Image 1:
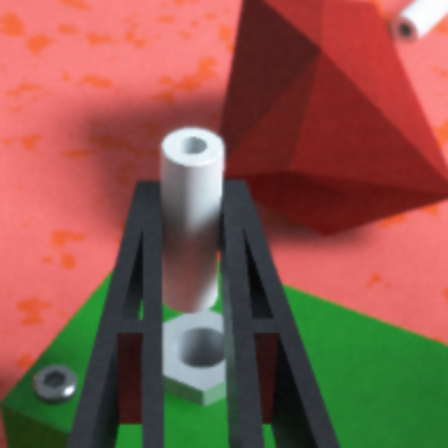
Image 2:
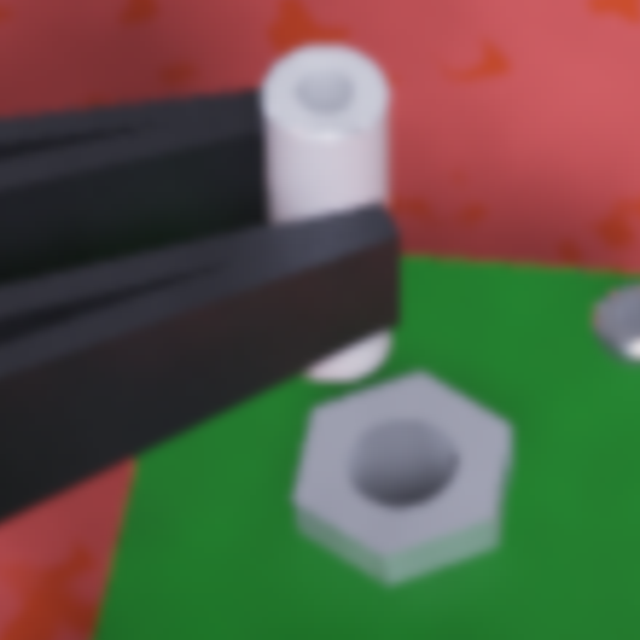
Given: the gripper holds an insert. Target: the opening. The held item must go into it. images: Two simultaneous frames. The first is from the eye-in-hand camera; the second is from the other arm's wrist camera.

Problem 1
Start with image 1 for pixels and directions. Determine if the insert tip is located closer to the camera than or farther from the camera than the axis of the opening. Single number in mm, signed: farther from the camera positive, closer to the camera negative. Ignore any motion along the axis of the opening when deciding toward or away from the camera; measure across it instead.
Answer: -2.9
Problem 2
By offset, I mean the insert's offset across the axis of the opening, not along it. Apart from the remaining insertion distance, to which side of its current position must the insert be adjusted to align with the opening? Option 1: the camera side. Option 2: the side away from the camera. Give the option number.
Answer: 2
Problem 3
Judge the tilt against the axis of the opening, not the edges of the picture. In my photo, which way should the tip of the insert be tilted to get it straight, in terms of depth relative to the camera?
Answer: Away from the camera
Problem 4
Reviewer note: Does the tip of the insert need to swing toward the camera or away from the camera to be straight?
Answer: The tip needs to swing 4° away from the camera.
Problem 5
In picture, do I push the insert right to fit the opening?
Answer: Yes
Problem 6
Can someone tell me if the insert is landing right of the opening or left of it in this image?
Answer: It's landing left of it.
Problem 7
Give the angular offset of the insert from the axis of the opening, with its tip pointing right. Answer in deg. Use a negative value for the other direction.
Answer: -2
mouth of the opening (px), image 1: (201,347)
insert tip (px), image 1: (188,294)
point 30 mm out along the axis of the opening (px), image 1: (197,176)
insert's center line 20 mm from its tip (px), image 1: (191,165)
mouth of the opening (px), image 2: (402,463)
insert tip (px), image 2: (333,334)
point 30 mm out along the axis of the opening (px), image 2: (362,157)
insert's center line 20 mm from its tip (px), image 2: (326,123)
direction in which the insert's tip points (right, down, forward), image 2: [-0.04, 0.55, 0.83]
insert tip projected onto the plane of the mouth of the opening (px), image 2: (352,461)
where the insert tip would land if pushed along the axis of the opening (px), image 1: (191,364)
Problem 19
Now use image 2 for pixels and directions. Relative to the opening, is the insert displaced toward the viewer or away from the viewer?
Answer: Away from the viewer
